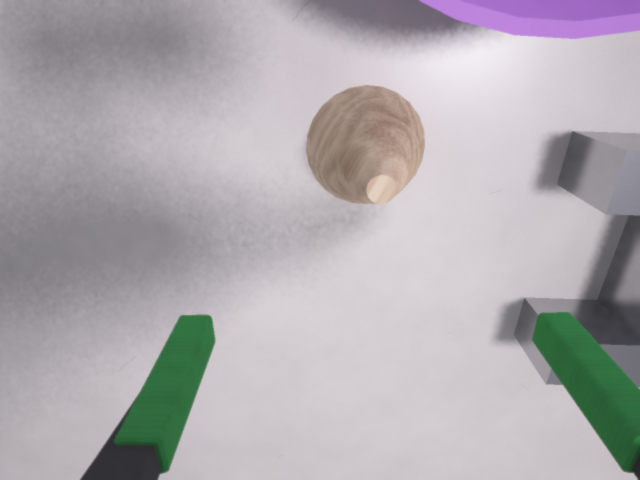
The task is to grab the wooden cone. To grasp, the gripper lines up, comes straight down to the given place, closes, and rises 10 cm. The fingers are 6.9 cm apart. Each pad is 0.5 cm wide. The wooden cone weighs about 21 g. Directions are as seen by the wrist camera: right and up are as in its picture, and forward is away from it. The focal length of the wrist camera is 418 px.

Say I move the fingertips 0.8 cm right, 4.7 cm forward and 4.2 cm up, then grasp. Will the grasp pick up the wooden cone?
Yes.

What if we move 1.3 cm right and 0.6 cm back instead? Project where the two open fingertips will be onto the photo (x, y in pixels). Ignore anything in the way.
(269, 334) and (611, 332)
